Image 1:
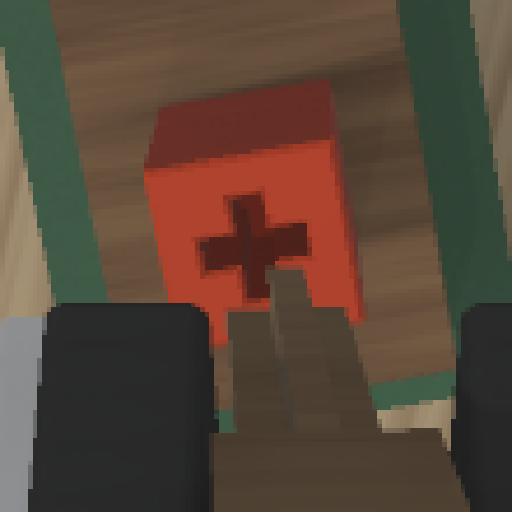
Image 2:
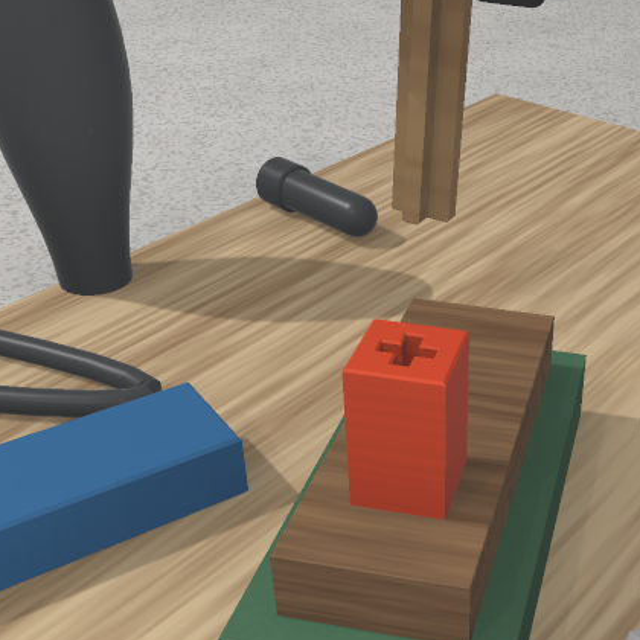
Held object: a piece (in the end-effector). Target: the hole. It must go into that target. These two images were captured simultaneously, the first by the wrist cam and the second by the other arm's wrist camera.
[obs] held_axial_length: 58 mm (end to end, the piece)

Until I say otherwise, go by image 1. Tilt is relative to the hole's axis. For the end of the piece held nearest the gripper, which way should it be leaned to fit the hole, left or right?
left
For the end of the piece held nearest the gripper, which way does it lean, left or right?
right
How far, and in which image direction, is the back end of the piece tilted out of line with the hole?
3° to the right
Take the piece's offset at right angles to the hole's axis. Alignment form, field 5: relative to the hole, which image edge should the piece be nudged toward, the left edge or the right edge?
Left edge
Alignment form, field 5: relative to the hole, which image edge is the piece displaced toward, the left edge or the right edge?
Right edge
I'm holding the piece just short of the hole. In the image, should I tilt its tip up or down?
Up
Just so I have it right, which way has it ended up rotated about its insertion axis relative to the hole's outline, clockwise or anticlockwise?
Clockwise
